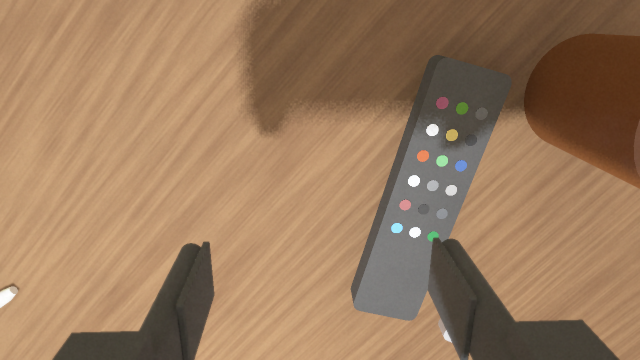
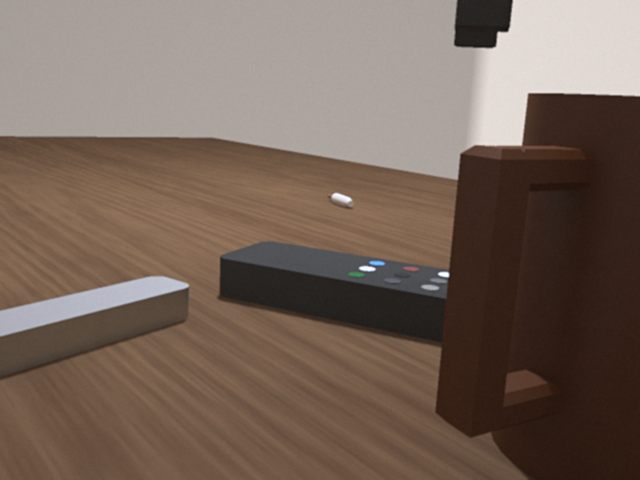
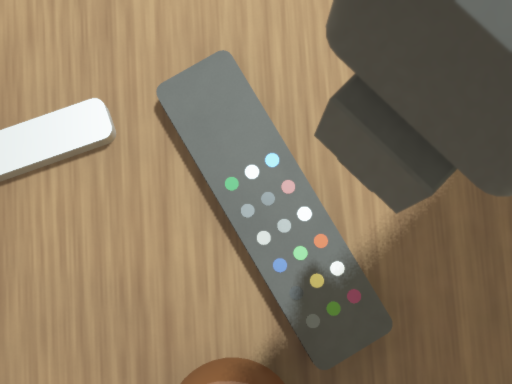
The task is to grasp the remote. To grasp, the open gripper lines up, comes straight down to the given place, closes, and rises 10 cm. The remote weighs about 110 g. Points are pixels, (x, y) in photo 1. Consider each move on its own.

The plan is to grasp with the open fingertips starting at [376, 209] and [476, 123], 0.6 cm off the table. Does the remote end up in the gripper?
No.

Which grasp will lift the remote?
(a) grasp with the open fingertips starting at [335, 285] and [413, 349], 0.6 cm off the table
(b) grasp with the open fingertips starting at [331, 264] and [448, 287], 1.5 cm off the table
(b)

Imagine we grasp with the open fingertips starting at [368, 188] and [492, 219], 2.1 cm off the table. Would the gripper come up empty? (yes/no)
yes

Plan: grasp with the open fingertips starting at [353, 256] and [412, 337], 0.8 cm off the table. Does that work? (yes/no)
no

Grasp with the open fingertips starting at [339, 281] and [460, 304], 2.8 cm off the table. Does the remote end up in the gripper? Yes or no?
No
